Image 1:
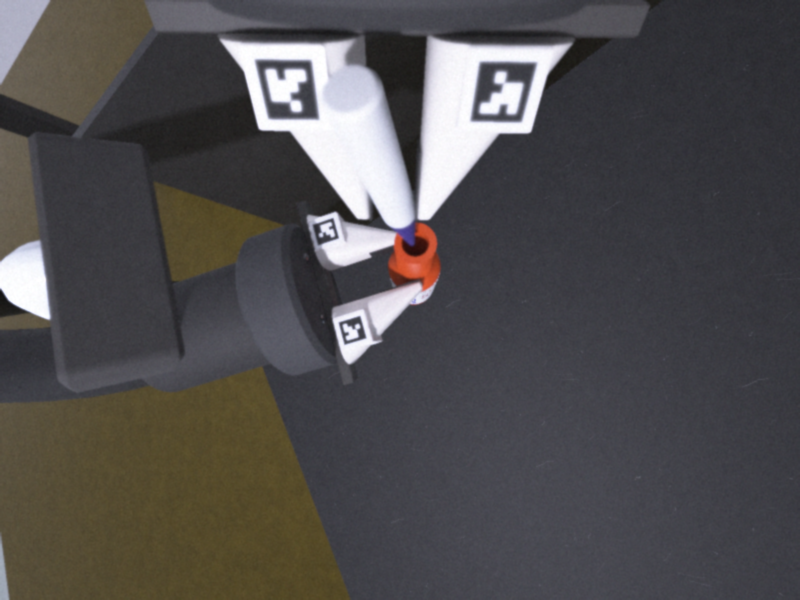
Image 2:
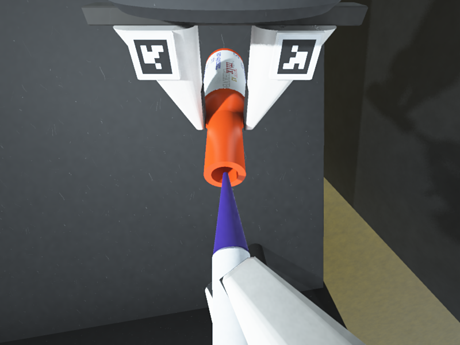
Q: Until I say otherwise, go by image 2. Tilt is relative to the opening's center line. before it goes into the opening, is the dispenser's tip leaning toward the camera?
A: no
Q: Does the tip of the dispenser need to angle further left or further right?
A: Further right
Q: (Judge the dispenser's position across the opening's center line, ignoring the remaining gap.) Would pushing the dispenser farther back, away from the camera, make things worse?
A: No
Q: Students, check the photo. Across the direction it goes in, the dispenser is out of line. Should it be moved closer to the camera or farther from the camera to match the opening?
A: Farther
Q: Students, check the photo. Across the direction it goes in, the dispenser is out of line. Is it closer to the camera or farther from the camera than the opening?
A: Closer
